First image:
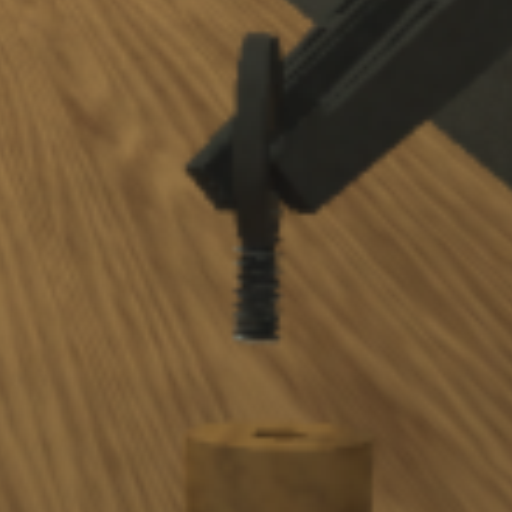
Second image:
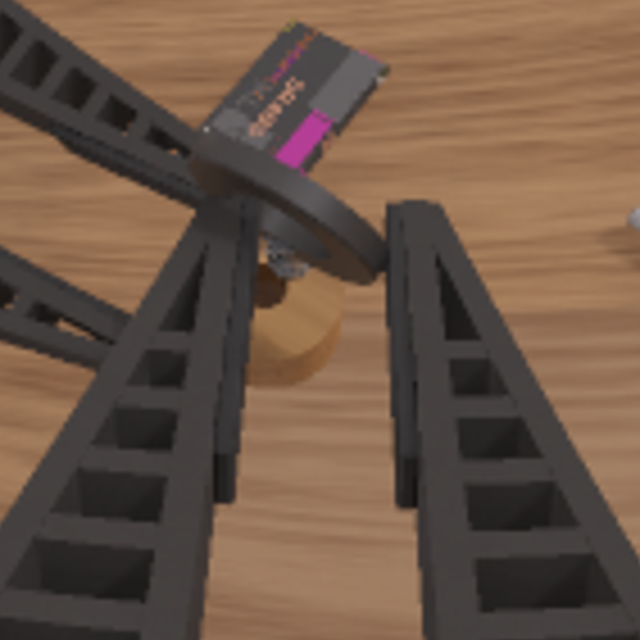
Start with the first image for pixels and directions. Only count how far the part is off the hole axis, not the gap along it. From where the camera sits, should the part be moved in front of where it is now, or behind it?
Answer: in front
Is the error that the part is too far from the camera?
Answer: Yes
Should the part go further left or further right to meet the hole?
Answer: right
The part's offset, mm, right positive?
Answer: -2 mm
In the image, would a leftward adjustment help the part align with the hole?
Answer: No
